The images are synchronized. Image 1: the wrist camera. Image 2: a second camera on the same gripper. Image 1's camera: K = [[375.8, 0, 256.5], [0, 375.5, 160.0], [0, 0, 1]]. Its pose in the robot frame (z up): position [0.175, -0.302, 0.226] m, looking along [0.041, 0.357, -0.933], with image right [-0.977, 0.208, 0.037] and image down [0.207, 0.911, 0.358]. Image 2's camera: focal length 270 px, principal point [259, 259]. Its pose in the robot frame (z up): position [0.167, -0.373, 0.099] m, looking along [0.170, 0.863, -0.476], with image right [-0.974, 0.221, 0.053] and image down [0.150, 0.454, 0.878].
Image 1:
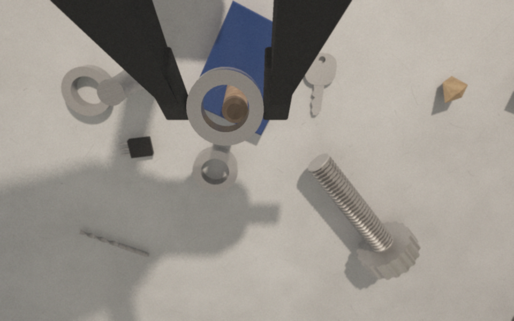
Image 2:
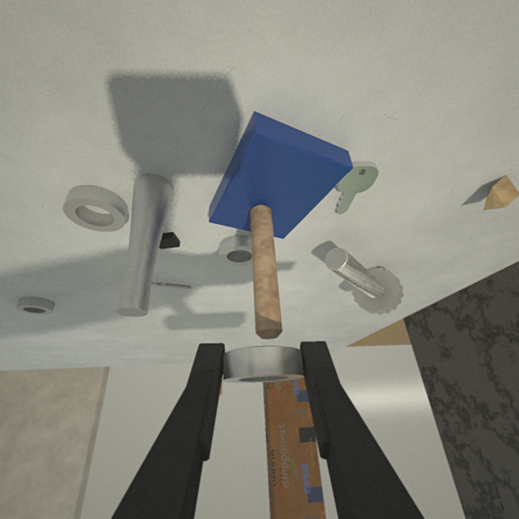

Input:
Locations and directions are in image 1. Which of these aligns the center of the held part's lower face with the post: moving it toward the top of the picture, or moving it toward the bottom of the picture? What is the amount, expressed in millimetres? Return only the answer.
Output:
down, 4.6 mm
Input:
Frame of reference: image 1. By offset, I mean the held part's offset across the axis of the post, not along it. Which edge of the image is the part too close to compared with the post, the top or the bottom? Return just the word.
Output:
top
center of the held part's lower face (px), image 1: [226, 103]
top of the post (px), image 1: [234, 111]
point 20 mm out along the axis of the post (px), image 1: [233, 124]
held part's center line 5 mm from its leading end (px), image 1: [225, 106]
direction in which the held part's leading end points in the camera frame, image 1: [-0.03, -0.35, 0.93]
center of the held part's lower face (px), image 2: [262, 353]
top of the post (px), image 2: [269, 337]
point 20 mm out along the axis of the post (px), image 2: [273, 394]
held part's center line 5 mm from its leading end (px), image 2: [263, 368]
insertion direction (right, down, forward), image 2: [-0.05, -0.88, 0.48]
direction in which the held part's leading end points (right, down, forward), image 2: [-0.05, -0.88, 0.48]
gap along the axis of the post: 6.5 mm
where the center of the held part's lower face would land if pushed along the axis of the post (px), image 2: [261, 335]
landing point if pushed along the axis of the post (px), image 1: [226, 100]
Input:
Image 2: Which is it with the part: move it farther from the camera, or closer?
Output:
Move it farther from the camera, 4.7 mm.
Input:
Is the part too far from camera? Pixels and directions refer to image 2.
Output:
No
